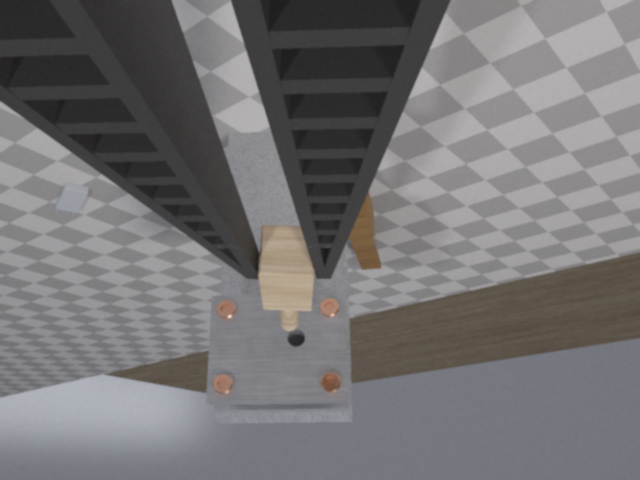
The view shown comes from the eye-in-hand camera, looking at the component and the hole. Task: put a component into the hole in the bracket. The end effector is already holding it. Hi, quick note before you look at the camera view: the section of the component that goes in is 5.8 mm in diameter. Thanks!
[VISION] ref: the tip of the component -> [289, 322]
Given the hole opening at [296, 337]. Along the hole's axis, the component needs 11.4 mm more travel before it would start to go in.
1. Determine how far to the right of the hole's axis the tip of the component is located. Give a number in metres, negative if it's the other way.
-0.0009
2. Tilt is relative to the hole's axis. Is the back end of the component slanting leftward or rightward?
It slants rightward.
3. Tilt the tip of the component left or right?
Right
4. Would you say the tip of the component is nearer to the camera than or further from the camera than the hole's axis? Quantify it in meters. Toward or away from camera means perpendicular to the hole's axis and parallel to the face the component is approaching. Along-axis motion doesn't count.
Further, 0.0024 m
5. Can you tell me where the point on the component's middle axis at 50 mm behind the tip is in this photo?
[287, 268]
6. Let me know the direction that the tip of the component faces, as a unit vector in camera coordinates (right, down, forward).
[-0.02, 0.39, 0.92]
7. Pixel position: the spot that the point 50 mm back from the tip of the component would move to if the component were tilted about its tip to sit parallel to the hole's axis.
[274, 268]
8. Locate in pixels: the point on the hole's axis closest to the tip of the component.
[293, 328]
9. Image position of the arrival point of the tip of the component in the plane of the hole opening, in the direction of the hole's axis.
[291, 332]
